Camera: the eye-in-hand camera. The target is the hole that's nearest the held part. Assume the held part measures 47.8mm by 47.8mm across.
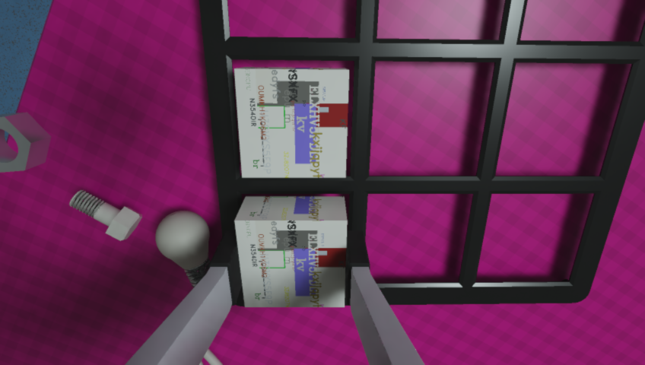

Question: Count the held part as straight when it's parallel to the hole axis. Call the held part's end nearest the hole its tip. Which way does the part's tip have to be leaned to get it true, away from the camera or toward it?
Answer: Away
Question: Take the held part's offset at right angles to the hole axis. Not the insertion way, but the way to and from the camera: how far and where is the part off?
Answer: 5.1 mm too close to the camera
